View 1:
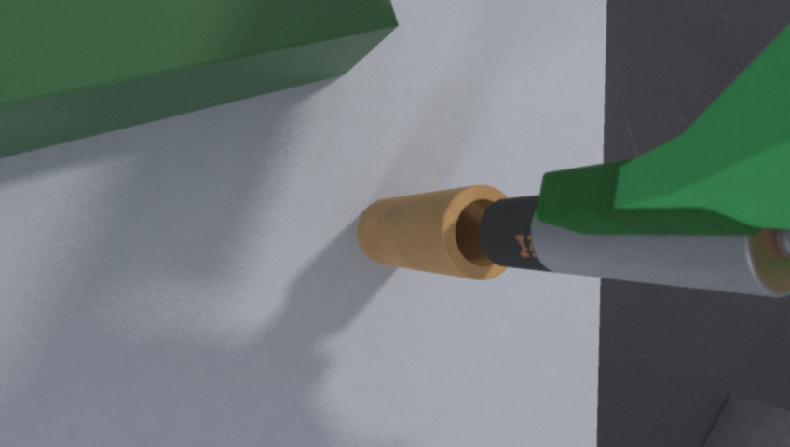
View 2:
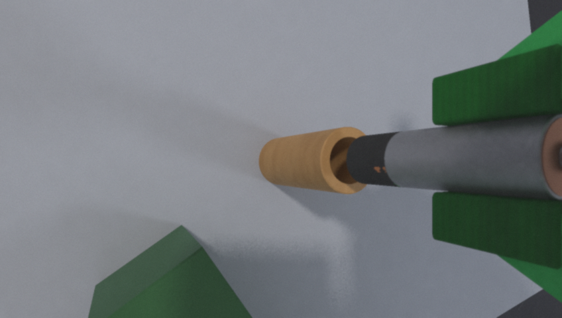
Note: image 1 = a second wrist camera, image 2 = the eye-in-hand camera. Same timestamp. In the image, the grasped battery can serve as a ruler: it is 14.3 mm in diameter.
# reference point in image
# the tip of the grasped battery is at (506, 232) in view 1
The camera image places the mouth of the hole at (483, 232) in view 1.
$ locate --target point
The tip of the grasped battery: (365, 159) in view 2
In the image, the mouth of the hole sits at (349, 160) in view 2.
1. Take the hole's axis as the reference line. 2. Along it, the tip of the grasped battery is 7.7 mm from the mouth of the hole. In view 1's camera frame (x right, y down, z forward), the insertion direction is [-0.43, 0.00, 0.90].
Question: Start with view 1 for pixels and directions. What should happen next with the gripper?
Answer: It's lined up and straight, so guide it straight in.
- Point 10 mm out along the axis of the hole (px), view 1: (512, 232)
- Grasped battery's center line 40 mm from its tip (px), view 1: (697, 233)
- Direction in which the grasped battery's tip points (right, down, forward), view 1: [-0.43, 0.00, 0.90]
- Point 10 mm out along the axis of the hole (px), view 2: (370, 160)
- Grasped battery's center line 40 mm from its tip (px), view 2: (502, 157)
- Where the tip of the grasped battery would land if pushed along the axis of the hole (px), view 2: (349, 160)
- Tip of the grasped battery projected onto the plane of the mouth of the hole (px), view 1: (484, 232)
